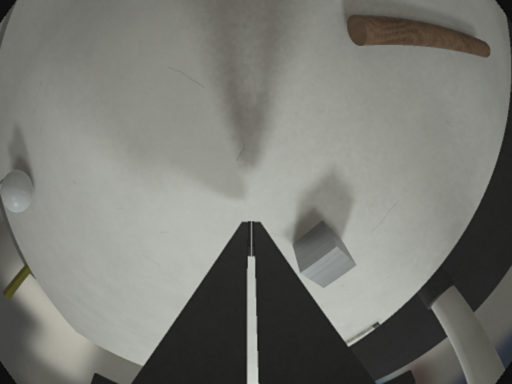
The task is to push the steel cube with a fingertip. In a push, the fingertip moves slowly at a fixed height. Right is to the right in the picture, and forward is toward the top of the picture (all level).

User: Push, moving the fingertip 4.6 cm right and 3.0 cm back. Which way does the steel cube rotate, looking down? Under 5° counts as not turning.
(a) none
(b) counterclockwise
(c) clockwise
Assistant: a

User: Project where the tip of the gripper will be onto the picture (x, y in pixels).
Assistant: (315, 257)

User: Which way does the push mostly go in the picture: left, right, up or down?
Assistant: right

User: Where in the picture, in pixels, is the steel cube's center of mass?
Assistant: (323, 255)

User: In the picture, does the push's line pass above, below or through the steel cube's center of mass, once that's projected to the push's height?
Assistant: Through it
